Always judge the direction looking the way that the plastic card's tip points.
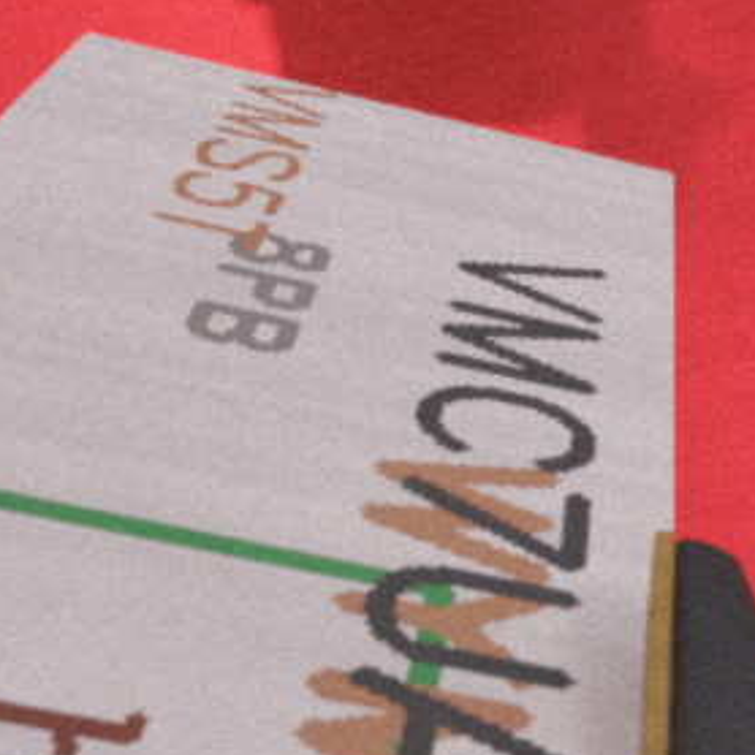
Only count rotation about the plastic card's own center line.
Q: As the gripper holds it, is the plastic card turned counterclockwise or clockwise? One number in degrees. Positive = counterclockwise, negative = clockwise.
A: -10.3
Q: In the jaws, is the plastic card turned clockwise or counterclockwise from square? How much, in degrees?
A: Clockwise, 10.3°
